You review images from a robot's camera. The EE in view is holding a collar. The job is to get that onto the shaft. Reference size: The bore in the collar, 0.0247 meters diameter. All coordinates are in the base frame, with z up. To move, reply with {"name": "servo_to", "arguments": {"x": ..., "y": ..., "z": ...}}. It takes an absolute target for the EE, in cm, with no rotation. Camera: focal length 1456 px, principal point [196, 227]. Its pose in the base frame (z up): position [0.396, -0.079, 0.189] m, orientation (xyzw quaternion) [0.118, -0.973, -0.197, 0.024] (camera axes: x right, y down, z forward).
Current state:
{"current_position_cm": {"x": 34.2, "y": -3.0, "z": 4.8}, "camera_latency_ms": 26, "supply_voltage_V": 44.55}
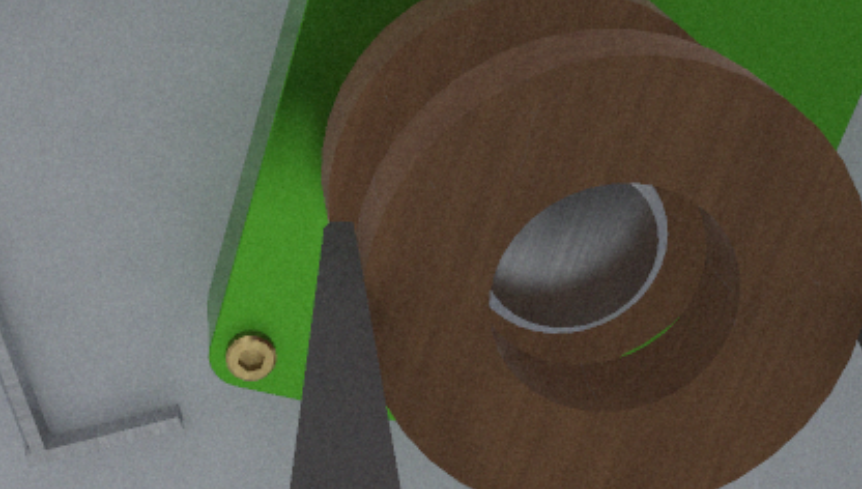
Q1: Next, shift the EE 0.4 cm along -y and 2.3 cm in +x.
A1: {"name": "servo_to", "arguments": {"x": 36.5, "y": -3.4, "z": 4.8}}
